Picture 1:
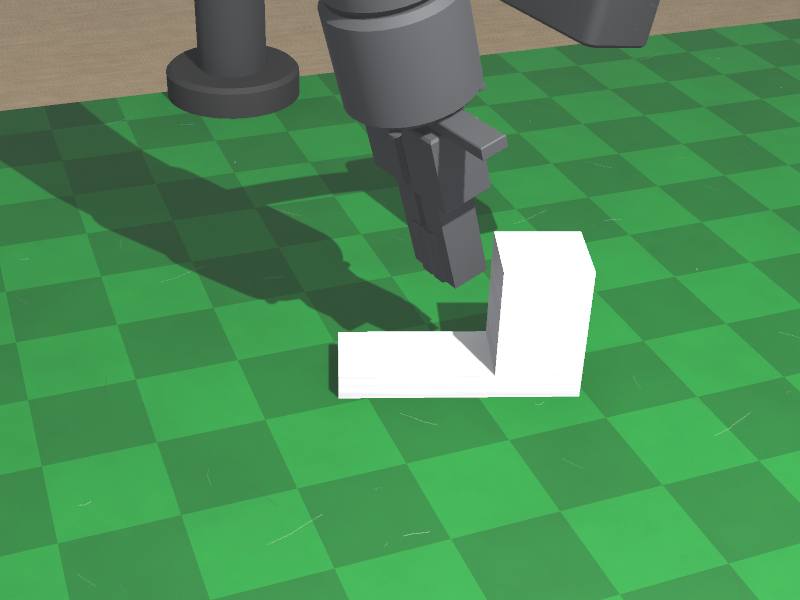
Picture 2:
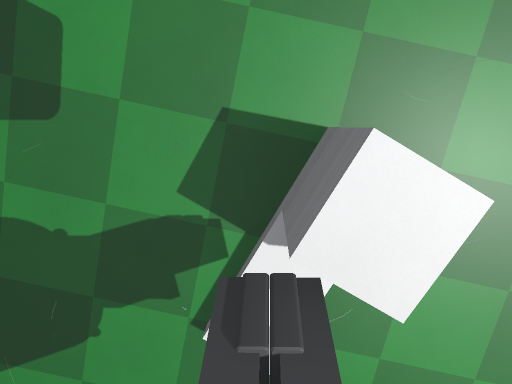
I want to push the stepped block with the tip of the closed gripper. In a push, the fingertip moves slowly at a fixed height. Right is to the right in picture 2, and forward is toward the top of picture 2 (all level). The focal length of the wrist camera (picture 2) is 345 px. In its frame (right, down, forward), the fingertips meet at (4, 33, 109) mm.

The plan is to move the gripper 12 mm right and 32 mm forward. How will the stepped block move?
It slides, and turns clockwise by about 15° (seen from above).
